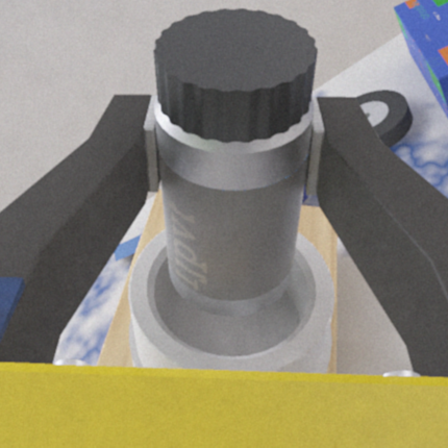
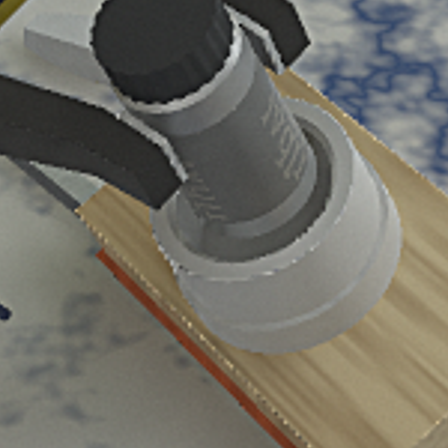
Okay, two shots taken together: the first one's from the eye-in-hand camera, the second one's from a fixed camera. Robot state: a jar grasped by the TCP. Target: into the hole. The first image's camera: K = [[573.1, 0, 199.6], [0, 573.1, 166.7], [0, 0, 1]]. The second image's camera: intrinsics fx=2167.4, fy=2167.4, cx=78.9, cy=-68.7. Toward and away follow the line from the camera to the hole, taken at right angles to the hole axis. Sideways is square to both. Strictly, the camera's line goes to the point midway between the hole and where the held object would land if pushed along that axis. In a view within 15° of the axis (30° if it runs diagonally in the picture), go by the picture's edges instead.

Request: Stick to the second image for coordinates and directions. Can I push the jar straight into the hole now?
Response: Yes. It's lined up and straight, so guide it straight in.
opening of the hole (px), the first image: (230, 282)
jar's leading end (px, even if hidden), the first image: (230, 268)
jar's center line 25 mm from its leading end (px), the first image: (231, 206)
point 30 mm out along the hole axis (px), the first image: (232, 207)
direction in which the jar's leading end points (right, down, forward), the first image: [0.02, 0.75, 0.66]
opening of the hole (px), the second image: (250, 185)
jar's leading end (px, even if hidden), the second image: (256, 185)
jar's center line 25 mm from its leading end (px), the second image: (222, 130)
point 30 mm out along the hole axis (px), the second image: (209, 120)
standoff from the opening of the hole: 2 mm
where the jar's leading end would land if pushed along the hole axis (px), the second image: (259, 190)
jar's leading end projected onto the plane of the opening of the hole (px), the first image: (230, 273)

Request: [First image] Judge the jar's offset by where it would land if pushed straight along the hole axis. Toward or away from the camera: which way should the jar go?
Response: Toward the camera
